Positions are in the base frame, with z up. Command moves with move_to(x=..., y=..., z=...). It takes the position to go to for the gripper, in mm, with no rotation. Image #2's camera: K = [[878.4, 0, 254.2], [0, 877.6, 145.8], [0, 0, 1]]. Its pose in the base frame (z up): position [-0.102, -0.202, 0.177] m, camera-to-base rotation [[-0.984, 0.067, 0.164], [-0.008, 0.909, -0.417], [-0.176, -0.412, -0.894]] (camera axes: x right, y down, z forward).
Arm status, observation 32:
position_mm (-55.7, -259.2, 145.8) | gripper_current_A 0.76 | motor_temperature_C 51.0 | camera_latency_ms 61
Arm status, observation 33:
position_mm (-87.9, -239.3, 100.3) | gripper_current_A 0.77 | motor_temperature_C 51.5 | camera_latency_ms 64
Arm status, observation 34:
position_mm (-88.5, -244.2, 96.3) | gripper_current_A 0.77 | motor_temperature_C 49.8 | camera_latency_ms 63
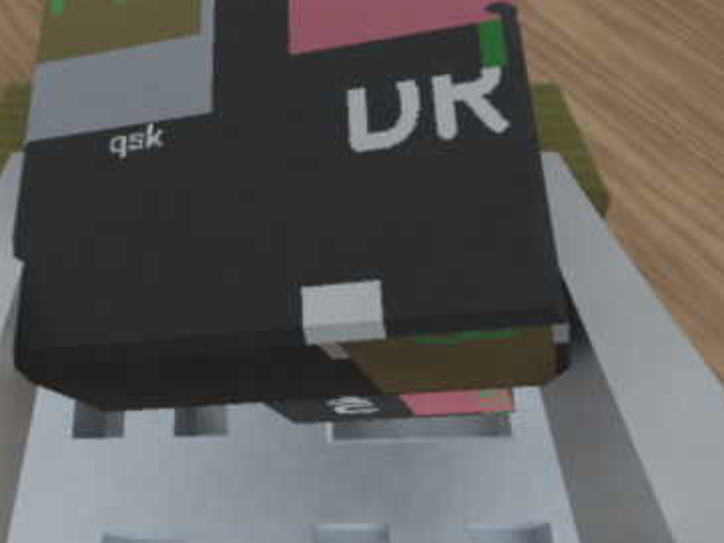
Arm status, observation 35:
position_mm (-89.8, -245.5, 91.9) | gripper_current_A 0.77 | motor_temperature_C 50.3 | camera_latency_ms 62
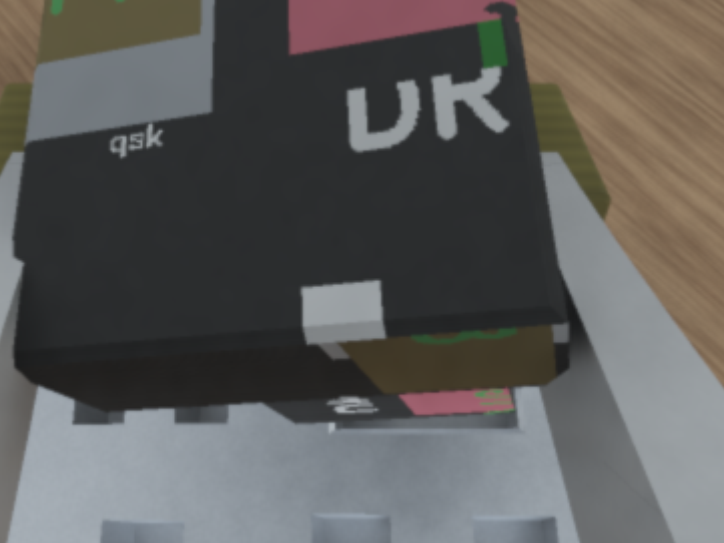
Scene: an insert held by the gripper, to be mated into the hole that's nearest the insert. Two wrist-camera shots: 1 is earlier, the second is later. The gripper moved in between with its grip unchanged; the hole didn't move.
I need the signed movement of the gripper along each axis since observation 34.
(-1.3, -1.3, -4.4)
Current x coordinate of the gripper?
-89.8 mm
